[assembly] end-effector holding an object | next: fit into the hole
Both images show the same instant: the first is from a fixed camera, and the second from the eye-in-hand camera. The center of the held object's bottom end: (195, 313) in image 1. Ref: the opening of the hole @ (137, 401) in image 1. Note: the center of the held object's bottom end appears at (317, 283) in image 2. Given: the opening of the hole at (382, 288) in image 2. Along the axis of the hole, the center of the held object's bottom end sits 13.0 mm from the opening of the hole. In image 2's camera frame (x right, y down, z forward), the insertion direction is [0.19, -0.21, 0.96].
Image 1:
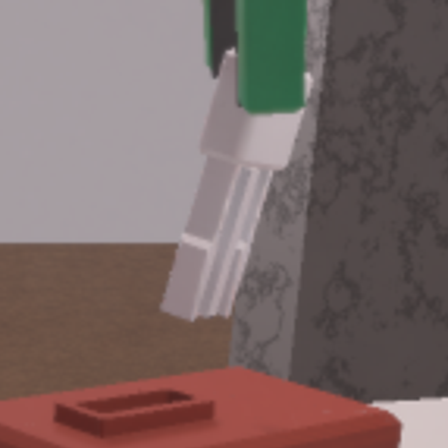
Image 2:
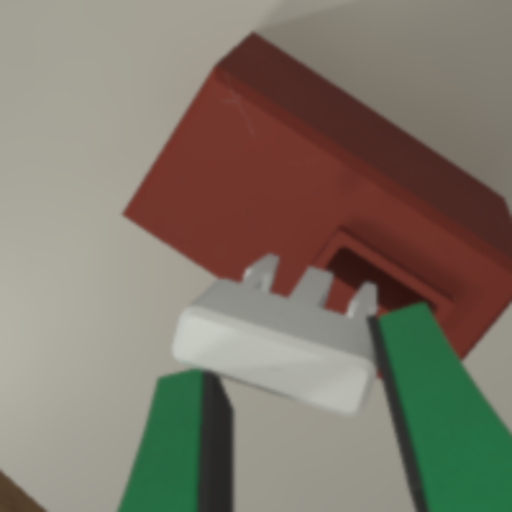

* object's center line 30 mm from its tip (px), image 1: (249, 136)
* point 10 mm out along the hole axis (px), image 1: (143, 338)
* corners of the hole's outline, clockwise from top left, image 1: (71, 403), (169, 388), (199, 398), (102, 414)
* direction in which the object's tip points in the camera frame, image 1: [-0.29, 0.96, 0.06]
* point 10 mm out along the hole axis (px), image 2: (381, 312)
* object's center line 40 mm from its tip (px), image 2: (274, 358)
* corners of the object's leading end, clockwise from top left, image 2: (267, 253), (376, 285), (368, 314), (259, 281)
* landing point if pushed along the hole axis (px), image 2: (323, 255)
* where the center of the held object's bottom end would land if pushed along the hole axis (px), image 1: (187, 391)
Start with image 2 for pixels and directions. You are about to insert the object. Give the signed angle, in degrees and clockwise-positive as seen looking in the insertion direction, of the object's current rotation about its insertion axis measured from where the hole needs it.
-20°
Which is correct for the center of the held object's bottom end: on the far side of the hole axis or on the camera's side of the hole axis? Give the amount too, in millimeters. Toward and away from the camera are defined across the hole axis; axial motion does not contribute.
camera's side, 6 mm
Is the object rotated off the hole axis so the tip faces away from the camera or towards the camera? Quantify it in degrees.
away, 10°
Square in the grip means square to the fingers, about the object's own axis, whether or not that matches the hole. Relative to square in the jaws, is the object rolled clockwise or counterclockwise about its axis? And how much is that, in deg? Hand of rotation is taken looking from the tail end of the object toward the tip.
clockwise, 32°
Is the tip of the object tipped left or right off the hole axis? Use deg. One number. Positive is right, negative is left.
+4
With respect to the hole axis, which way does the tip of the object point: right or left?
right
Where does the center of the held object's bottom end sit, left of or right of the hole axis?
left
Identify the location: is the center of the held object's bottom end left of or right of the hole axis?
left
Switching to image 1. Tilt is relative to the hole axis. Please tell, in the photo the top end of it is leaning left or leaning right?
right
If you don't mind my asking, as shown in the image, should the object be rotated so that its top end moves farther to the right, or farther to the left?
Its top end should move 11° farther to the left.
